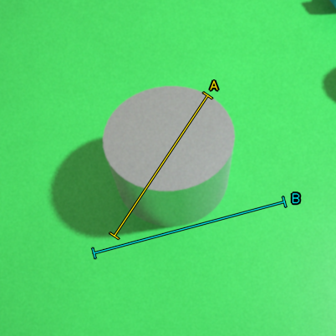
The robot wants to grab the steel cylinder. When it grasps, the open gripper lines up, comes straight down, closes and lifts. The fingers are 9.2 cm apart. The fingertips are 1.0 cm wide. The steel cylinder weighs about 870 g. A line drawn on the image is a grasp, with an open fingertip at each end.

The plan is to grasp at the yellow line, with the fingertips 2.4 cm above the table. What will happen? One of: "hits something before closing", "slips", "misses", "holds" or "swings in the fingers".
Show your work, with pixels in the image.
Open fingertips: (114, 235) and (207, 95)
Way in: clear.
The fingers overlap it by 1.4 cm from their tips.
Width at the pads: 6.1 cm
Once gripped, the pads press on it head-on.
Weight: about 870 g
Center of mass: (170, 155), 0.1 cm horizontally from the middle of where it's gripped
The pads can hold that.
Answer: holds
